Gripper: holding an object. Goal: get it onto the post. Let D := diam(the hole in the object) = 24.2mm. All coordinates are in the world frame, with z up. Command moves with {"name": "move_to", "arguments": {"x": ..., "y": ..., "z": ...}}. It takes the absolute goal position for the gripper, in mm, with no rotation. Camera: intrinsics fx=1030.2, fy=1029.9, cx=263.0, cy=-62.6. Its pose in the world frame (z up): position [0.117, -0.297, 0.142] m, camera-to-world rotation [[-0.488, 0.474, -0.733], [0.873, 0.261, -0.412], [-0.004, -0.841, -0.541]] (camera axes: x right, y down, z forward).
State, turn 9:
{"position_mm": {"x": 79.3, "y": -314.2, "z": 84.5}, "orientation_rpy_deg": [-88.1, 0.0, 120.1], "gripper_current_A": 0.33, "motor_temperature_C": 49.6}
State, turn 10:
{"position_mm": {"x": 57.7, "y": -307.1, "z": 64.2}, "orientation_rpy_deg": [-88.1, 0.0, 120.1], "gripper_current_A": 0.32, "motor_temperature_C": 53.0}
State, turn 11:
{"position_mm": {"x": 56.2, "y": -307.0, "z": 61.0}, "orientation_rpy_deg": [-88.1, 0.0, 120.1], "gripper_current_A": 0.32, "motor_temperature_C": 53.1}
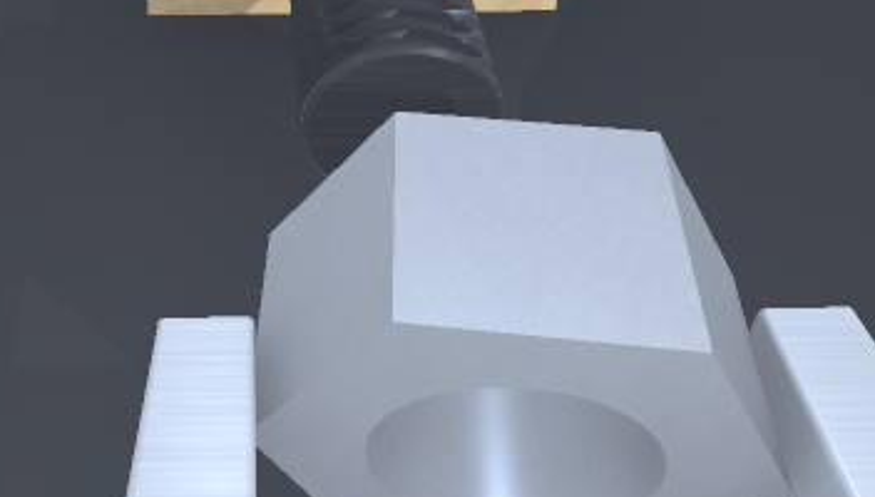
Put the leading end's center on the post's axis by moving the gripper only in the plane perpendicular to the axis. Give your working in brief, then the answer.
Now at {"x": 56.2, "y": -307.0, "z": 61.0}
Move by {"x": 3.4, "y": -5.8, "z": -0.4}
x: 56.2 + 3.4 = 59.6
y: -307.0 - 5.8 = -312.8
z: 61.0 - 0.4 = 60.6
Final answer: {"name": "move_to", "arguments": {"x": 59.6, "y": -312.8, "z": 60.6}}

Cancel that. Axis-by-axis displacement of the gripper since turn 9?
{"x": -23.1, "y": 7.2, "z": -23.5}

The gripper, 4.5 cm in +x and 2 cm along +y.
{"name": "move_to", "arguments": {"x": 101.2, "y": -287.0, "z": 61.0}}

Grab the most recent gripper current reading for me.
0.32 A
